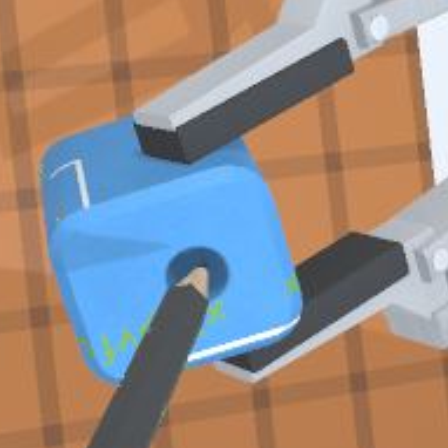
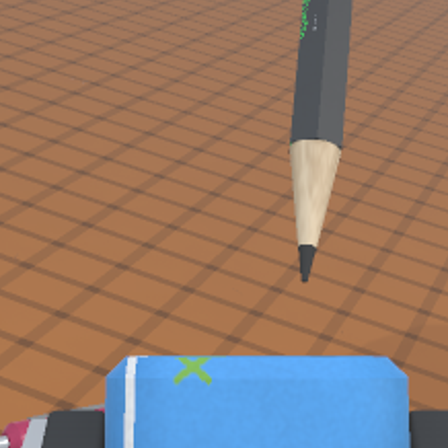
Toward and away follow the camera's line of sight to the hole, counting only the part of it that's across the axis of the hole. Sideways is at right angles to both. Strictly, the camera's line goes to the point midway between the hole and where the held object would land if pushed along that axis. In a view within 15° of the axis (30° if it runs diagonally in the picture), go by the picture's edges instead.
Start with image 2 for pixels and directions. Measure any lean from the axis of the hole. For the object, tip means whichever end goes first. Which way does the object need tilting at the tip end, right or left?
Right

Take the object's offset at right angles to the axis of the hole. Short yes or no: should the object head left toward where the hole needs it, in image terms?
Yes

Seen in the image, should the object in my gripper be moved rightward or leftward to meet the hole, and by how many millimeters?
Leftward, 6.0 mm

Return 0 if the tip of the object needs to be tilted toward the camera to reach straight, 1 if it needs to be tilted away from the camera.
1

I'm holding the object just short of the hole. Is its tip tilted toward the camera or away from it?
Toward the camera.

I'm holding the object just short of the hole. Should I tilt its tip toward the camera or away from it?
Away from the camera.

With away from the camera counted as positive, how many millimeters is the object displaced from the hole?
-1.6 mm

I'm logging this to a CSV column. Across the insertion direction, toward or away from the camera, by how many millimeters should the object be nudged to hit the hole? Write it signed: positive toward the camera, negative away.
-1.6

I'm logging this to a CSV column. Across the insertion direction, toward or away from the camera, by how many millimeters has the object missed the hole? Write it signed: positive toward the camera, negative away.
1.6
